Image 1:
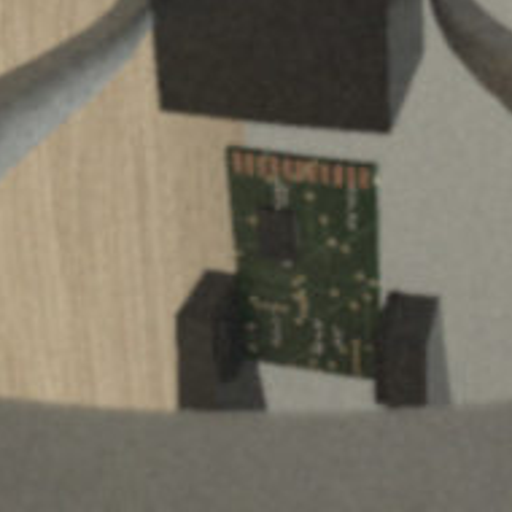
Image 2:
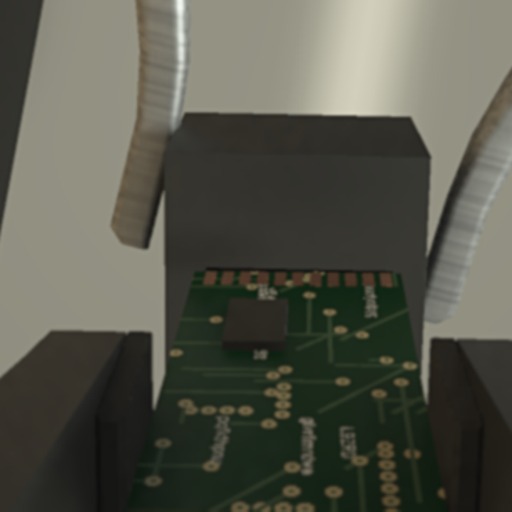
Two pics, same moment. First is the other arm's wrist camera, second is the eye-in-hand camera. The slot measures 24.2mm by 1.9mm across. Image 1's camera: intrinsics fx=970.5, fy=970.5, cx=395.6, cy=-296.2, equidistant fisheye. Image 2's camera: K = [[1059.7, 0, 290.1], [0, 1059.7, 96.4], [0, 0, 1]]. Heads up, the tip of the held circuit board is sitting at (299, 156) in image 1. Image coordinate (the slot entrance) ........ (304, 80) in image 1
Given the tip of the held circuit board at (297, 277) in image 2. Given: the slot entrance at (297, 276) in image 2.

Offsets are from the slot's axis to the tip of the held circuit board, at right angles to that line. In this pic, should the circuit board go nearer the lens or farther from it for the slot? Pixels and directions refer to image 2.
Farther
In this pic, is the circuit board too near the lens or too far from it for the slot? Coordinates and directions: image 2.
Too near
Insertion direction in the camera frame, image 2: [0.01, -0.19, 0.98]
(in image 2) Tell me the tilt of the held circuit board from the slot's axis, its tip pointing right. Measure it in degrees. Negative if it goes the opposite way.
1
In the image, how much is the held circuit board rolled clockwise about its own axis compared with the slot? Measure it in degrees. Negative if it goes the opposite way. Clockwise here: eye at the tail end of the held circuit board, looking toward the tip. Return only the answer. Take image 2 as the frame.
-1
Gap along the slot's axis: 11.2 mm
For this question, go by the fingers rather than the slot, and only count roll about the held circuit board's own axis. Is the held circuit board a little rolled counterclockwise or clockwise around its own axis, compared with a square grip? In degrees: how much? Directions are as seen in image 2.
Counterclockwise, 1°
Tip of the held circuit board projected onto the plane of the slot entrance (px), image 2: (297, 246)
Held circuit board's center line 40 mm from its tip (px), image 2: (287, 476)
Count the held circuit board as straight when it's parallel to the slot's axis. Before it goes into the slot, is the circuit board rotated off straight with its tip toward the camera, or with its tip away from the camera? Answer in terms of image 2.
It's rotated with its tip toward the camera.
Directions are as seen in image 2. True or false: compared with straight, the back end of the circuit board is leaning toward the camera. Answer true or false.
false
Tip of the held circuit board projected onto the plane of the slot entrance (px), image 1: (296, 90)
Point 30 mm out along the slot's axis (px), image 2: (297, 383)
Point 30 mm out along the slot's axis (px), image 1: (313, 242)
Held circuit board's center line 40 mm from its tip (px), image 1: (311, 346)
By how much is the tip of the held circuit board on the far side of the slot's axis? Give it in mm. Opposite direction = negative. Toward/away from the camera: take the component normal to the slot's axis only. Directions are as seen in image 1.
-3.8
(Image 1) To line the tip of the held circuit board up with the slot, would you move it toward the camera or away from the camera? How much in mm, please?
Away, 3.8 mm
